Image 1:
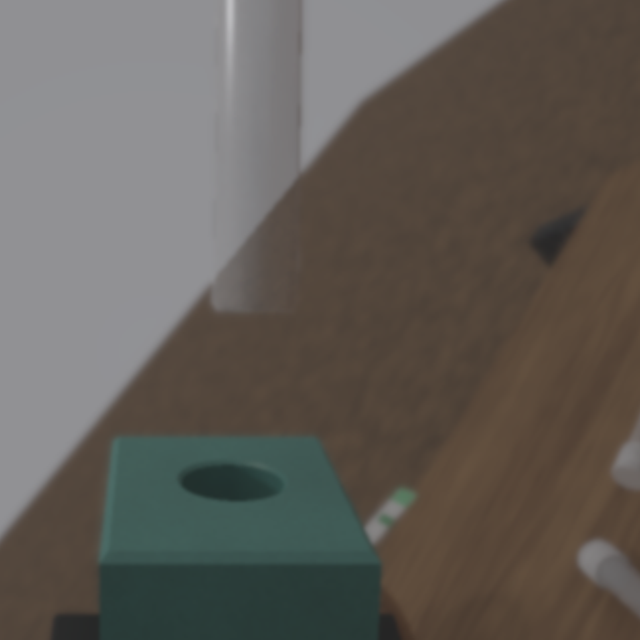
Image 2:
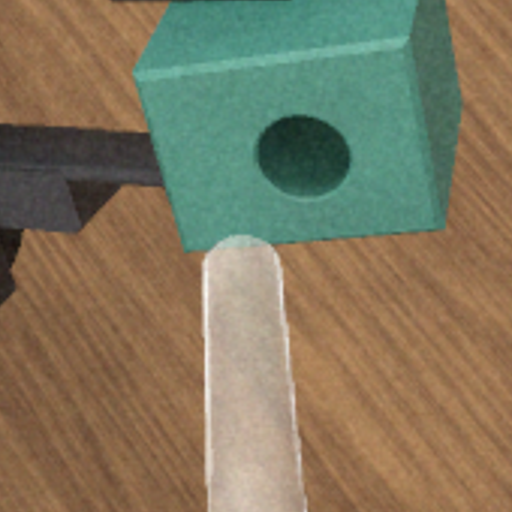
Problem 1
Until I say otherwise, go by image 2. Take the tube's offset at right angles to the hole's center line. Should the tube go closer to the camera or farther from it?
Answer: Closer
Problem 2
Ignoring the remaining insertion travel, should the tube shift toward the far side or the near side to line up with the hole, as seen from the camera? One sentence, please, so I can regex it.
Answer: It should shift toward the near side.
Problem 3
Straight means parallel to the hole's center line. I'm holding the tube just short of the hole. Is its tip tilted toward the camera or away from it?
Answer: Away from the camera.
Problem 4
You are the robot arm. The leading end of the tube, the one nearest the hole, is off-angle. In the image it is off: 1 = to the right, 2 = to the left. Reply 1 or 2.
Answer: 2
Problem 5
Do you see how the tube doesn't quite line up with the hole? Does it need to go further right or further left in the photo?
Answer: It needs to go further right.
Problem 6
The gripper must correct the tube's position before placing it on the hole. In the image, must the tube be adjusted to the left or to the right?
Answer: To the right
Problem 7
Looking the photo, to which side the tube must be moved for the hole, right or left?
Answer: Right
